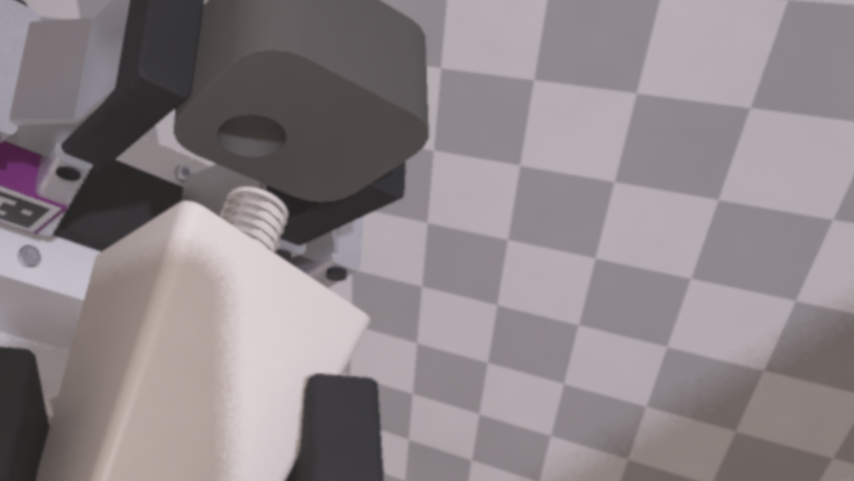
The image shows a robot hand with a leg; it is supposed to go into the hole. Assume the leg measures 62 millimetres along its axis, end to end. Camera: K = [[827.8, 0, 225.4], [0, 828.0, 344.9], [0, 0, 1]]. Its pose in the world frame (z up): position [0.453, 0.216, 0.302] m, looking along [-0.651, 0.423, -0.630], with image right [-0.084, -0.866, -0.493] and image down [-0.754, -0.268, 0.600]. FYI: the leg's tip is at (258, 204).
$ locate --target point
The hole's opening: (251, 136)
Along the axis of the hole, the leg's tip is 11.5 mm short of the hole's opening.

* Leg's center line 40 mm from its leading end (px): (164, 444)
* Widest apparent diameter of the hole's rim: 69 px
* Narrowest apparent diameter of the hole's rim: 42 px
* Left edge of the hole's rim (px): (217, 134)
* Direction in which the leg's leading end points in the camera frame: [0.33, -0.87, 0.35]
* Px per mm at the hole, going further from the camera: 3.9
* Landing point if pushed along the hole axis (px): (261, 142)
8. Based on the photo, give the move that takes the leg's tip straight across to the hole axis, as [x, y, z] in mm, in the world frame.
[1.4, 1.1, 1.2]
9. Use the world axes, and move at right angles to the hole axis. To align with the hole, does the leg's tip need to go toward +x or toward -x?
+x
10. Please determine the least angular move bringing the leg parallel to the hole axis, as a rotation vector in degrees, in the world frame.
[14, -5, 6]
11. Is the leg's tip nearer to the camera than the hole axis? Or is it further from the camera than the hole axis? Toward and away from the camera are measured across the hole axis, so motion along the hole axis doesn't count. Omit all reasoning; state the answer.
Further
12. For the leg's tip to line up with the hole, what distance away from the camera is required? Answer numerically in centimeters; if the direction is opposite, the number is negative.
-0.1
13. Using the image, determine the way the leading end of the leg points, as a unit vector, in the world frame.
[0.40, 0.09, -0.91]
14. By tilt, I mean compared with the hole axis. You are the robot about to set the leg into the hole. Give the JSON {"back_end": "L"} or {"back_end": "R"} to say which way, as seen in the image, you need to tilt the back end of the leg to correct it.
{"back_end": "R"}
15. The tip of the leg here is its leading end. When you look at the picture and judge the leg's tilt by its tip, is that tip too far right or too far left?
The tip is too far right.
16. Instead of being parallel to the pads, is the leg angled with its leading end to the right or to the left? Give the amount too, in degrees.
Right, 16 degrees
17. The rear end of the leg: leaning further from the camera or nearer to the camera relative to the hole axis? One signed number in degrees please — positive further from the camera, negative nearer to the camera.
0
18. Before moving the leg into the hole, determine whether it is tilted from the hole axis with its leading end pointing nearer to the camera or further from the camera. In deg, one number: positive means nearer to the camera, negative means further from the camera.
0
